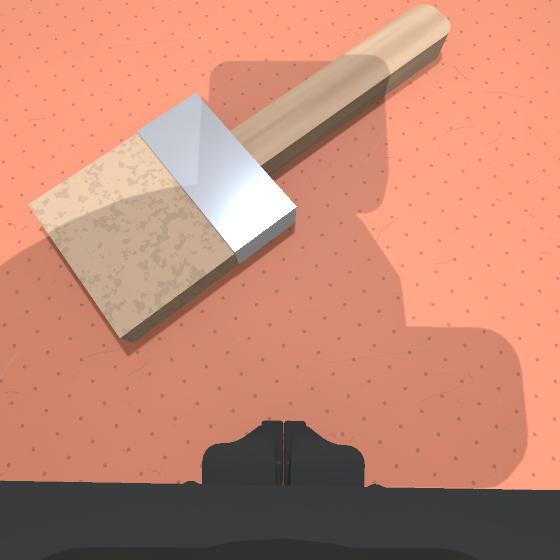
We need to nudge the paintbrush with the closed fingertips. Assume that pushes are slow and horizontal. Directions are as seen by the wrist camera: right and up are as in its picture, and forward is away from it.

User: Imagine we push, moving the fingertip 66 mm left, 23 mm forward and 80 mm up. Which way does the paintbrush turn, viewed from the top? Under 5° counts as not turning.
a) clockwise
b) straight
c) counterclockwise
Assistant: a
